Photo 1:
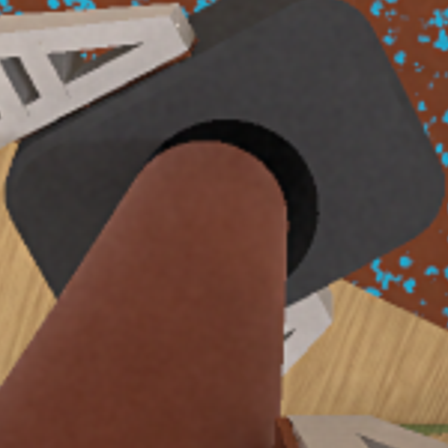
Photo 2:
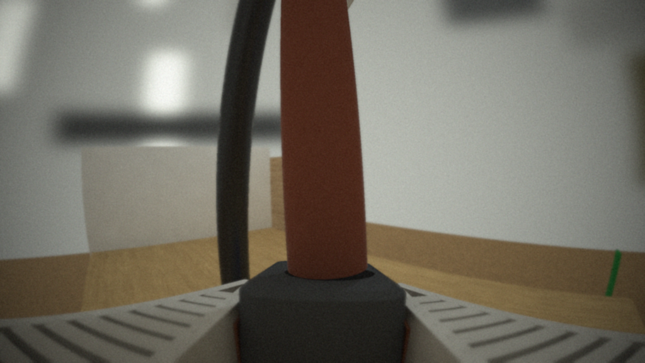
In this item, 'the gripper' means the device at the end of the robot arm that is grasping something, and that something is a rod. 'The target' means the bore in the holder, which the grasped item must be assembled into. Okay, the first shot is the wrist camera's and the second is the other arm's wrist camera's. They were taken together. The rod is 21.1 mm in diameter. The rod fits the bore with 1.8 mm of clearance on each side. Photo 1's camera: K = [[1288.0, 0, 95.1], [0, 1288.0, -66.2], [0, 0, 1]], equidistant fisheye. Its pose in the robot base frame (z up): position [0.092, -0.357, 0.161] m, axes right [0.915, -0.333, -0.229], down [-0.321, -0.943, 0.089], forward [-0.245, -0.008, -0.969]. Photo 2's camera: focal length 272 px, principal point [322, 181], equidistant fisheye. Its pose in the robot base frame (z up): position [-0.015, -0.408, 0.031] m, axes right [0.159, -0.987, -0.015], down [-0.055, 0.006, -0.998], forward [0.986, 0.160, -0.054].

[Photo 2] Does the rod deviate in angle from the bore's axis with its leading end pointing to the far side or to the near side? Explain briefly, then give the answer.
Leading end at [327, 267]
50 mm back along its center line: [318, 83]
If it were straight, that would be at [330, 93]
The difference has a component of 10.6 px to the near side
At about 1.69 px/mm, that's 10.6 / 1.69 = 6.3 mm
Its back end leans asin(6.3 / 50) = 7° that way, so its leading end points to the far side
Answer: far side
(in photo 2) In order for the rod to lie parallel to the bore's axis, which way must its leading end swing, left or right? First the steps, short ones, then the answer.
Leading end at [327, 267]
50 mm back along its center line: [318, 83]
If it were straight, that would be at [330, 93]
The difference has a component of 12.3 px left
At about 3.46 px/mm, that's 12.3 / 3.46 = 3.6 mm
Its back end leans asin(3.6 / 50) = 4° that way, so its leading end points right
Answer: left
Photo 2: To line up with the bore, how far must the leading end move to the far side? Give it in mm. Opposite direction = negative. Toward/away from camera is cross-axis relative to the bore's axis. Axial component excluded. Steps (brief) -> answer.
Photo 2: leading end at [327, 267], bore at [329, 272]
Photo 1: leading end at [205, 221], bore at [224, 212]
Let g be the gap along the axis, d the offset away from photo 2's camera, and s the offset to the right in photo 2
s ≈ -0.6 mm
In photo 2 it looks 1.4 mm out along the axis: 0.99 g + 0.16 d = 1.4
In photo 1 it looks -2.7 mm across the axis (right is positive): 1.0 d + 0.09 s = -2.7
Solving: g = 1.8 mm, d = -2.6 mm
Answer: 2.6
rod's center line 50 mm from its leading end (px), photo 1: [167, 343]
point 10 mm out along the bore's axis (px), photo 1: [232, 231]
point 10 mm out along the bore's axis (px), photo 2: [330, 236]
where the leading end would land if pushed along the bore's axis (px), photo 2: [327, 274]
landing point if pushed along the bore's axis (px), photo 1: [204, 218]
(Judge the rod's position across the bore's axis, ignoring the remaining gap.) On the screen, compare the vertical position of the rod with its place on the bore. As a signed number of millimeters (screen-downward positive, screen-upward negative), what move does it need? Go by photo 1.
-0.7 mm
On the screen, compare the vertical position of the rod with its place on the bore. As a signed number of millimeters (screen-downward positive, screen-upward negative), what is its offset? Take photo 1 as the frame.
+0.7 mm
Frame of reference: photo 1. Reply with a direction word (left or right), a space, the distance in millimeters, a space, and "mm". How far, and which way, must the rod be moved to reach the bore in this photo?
right 2.6 mm
